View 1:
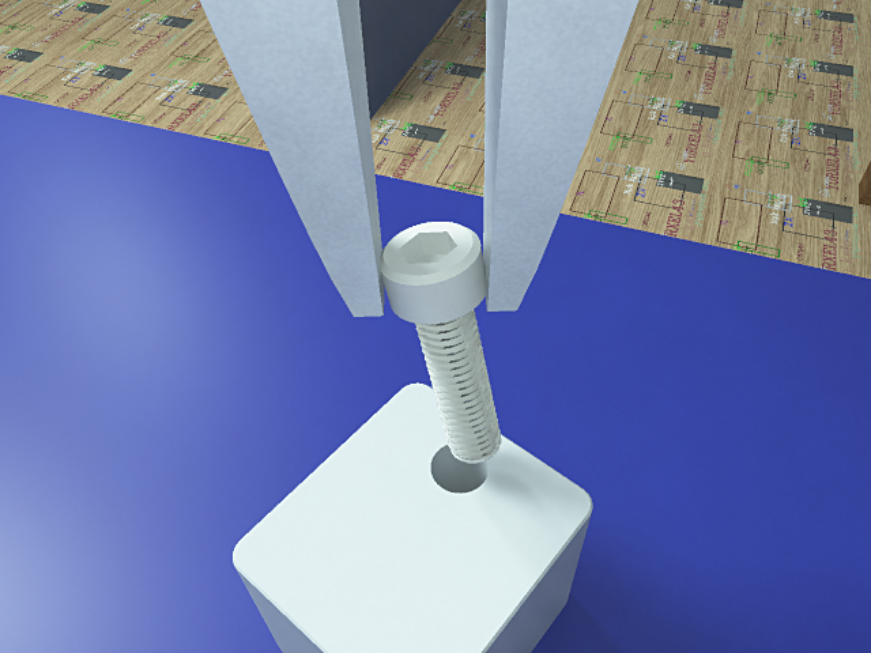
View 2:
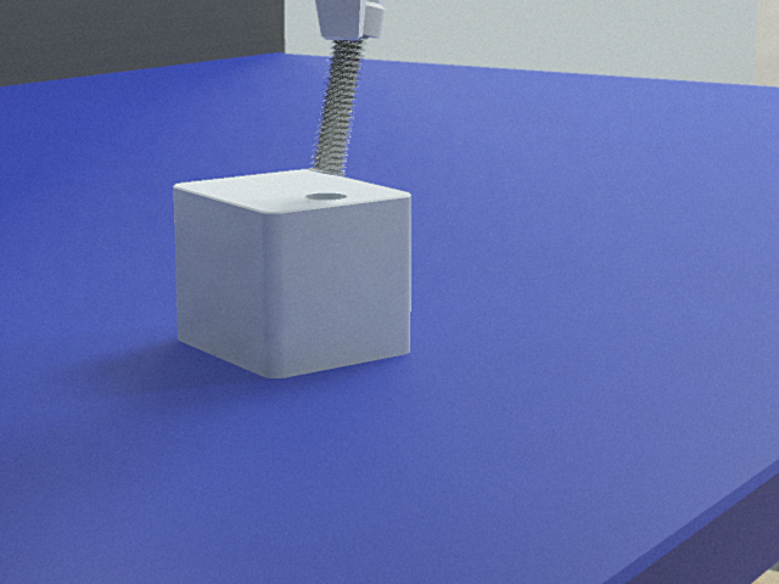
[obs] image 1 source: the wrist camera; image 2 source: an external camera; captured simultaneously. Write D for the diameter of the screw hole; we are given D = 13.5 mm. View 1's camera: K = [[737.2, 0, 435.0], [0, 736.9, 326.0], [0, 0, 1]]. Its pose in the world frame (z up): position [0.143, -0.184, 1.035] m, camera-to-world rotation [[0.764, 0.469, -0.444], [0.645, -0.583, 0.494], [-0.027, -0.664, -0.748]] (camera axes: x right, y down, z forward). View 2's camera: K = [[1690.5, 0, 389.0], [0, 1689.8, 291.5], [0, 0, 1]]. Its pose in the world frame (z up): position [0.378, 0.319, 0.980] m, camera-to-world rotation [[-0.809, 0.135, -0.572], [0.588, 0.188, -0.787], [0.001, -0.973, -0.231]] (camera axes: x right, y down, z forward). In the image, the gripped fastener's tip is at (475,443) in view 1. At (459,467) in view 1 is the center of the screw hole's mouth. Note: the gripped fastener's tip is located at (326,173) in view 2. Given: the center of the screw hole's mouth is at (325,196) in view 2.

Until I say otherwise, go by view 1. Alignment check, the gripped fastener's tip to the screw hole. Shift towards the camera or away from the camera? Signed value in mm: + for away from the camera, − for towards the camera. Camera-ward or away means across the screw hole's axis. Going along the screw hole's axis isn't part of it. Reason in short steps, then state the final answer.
View 1: leading end at (475,443), screw hole at (459,467)
View 2: leading end at (326,173), screw hole at (325,196)
Let g be the gap along the axis, d the offset away from view 1's camera, and s the offset to the right in view 1
s ≈ 3.5 mm
In view 1 it looks 5.2 mm out along the axis: 0.51 g + 0.86 d - 0.02 s = 5.2
In view 2 it looks 7.1 mm out along the axis: 0.98 g - 0.05 d - 0.17 s = 7.1
Solving: g = 7.9 mm, d = 1.4 mm
Final answer: -1.4

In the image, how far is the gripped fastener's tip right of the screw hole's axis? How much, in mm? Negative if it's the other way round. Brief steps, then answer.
Leading end at (475,443), screw hole at (459,467)
Gap along the axis ≈ 7.9 mm
Pushed straight in, it lands at (475,462)
Its miss has a component of 15.2 px right
Scale that way ≈ 4.34 px/mm
Offset = 15.2 / 4.34 = 3.5 mm
Final answer: 3.5

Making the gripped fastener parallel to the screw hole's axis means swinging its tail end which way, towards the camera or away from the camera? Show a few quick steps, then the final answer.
If it were straight, the gripped fastener would be seen about 33° from end-on
It's seen about 41° from end-on
Its tail end leans 41 - 33 = 8° away from the camera, so its leading end points towards the camera
Final answer: towards

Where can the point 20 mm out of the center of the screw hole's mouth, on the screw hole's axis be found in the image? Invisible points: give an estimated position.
(459,417)

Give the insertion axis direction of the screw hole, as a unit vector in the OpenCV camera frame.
[0.03, 0.66, 0.75]

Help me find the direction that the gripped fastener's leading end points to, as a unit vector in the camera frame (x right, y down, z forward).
[0.19, 0.75, 0.64]

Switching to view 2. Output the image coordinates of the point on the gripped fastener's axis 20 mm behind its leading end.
(337,109)

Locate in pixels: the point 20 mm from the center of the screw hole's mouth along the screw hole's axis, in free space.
(325,133)

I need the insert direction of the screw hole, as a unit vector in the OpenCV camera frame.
[0.00, 0.97, 0.23]

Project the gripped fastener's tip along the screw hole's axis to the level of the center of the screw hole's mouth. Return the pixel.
(326,198)

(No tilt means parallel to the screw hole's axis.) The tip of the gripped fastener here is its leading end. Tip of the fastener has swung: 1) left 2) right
1

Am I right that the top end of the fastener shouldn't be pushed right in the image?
Yes

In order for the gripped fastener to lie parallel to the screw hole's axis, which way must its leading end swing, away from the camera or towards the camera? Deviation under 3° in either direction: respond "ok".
away

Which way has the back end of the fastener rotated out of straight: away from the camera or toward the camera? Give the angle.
Away from the camera, 7°
